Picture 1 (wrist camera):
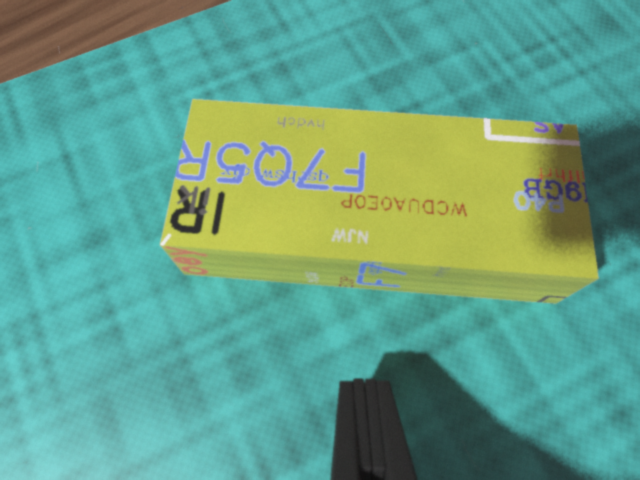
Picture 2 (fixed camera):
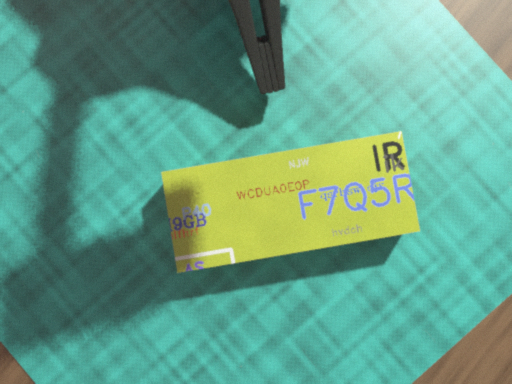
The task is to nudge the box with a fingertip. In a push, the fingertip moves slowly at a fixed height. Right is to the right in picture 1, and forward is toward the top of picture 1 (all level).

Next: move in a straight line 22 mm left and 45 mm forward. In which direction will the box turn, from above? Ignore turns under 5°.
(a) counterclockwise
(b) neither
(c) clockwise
c
